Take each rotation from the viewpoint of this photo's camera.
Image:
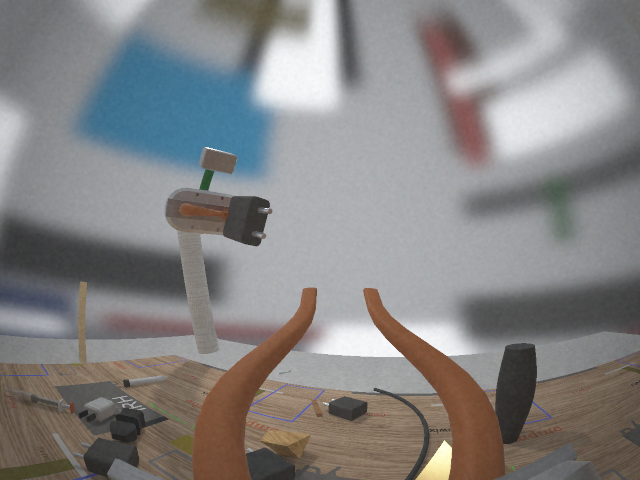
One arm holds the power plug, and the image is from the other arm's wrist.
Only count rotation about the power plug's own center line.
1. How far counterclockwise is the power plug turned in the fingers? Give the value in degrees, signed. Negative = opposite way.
-7
